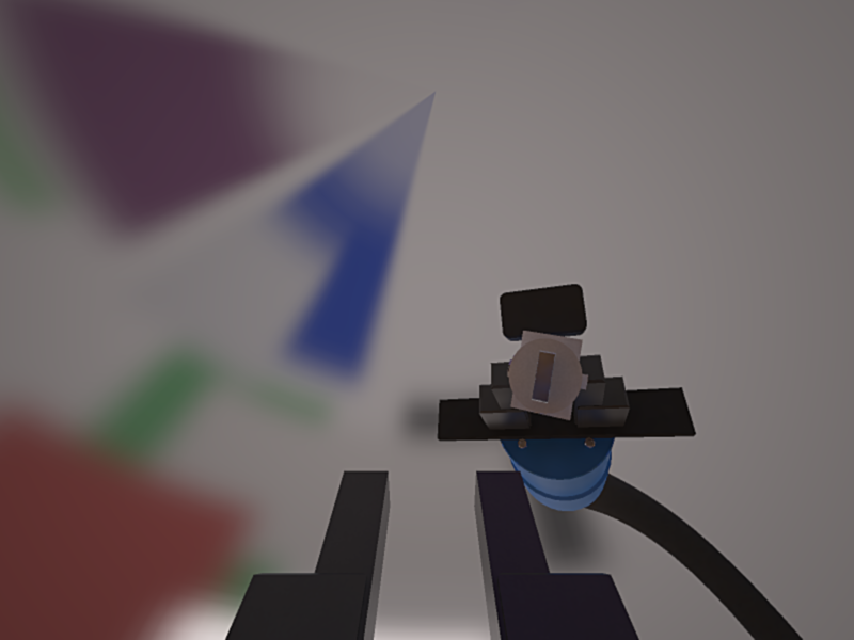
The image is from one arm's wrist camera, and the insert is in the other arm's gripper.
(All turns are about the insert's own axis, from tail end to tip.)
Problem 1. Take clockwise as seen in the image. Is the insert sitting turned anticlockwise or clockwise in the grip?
clockwise
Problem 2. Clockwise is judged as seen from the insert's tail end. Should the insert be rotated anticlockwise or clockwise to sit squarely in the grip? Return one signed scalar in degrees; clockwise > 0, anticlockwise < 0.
15
